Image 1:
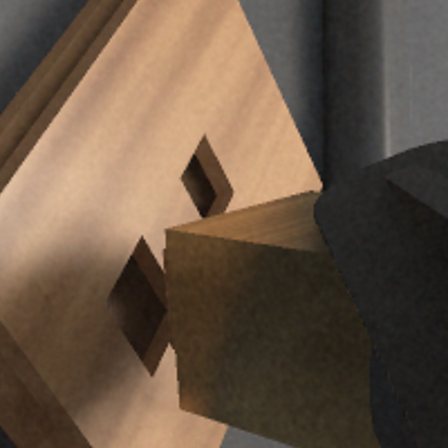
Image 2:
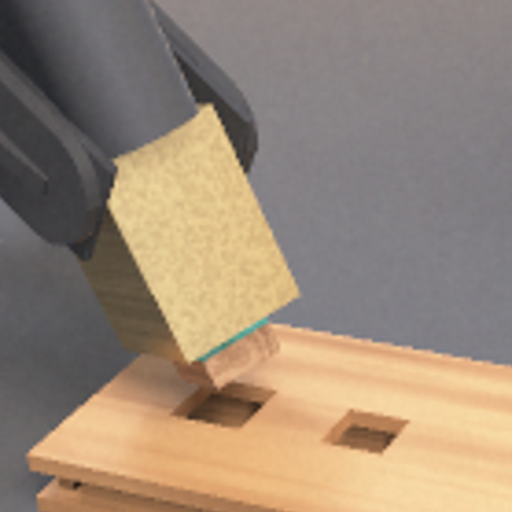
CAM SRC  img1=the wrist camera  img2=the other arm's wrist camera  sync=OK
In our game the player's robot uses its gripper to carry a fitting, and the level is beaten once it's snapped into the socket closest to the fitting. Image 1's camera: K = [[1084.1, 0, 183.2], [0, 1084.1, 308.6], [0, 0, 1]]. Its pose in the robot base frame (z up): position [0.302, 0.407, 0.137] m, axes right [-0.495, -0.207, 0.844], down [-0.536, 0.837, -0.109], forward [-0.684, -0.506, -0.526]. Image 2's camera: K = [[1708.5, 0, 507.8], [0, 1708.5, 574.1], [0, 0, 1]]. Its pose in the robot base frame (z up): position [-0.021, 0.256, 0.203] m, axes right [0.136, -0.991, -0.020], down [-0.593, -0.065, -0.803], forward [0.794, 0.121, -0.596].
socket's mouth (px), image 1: (147, 306)
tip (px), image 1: (202, 286)
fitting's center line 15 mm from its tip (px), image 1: (291, 305)
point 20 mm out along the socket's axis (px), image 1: (287, 287)
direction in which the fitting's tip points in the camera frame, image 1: [-0.68, -0.16, 0.72]
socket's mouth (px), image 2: (224, 402)
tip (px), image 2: (232, 366)
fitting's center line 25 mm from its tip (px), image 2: (161, 224)
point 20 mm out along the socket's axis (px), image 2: (209, 292)
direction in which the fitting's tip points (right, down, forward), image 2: [0.36, 0.82, 0.45]
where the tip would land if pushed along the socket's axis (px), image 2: (237, 405)
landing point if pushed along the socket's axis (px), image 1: (153, 293)

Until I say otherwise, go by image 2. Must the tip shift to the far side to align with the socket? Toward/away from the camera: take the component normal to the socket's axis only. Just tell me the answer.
yes

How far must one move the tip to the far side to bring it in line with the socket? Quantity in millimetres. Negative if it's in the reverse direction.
+1.4

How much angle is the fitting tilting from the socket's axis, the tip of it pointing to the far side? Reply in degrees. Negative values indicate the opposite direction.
-11

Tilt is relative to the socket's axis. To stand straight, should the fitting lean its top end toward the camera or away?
toward

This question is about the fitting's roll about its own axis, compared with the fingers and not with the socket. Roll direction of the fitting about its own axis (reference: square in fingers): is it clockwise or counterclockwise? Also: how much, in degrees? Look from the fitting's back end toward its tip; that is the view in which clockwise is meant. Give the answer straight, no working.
16° clockwise

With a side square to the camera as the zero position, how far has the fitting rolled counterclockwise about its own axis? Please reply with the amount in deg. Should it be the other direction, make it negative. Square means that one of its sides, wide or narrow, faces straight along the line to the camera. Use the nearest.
+21

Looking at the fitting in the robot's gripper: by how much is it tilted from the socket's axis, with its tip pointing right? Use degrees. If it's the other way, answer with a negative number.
+18

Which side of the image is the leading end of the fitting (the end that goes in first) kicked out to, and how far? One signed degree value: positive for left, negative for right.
-18°

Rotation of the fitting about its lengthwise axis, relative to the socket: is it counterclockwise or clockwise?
clockwise

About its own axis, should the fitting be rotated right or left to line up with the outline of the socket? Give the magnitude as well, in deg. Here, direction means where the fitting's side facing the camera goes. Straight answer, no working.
29° right
